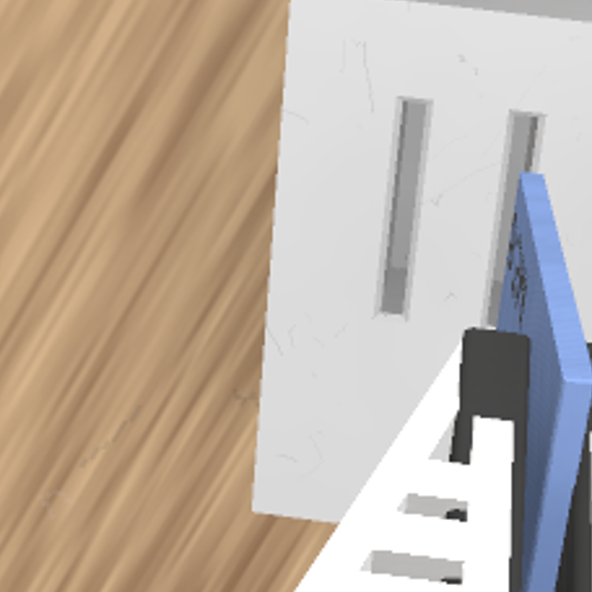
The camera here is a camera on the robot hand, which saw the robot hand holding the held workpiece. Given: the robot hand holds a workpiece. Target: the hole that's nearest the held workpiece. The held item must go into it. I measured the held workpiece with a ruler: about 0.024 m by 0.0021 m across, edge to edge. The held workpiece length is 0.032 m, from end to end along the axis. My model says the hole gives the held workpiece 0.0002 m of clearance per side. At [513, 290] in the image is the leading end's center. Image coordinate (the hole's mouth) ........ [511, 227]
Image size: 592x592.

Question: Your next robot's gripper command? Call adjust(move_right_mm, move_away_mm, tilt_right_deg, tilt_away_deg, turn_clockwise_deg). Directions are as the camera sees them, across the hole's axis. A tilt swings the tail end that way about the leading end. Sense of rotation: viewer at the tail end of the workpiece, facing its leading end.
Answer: adjust(-0.1, 1.1, -4, -5, 0)
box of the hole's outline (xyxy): [486, 116, 538, 331]
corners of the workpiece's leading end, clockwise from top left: [519, 170], [543, 173], [507, 399], [485, 398]
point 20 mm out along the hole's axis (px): [512, 310]
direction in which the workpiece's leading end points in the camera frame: [0.00, -0.38, 0.92]
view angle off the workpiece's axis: 31°
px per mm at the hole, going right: 9.5
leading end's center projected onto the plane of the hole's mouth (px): [512, 217]
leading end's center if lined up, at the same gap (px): [512, 300]
